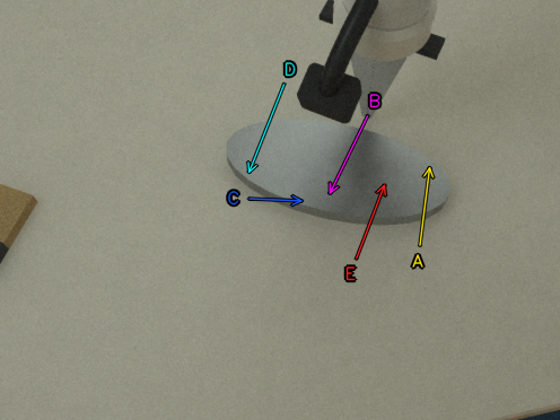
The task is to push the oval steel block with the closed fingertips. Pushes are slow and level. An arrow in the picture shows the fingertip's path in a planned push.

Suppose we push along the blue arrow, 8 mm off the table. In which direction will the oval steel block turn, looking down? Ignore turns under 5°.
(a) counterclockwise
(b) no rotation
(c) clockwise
b
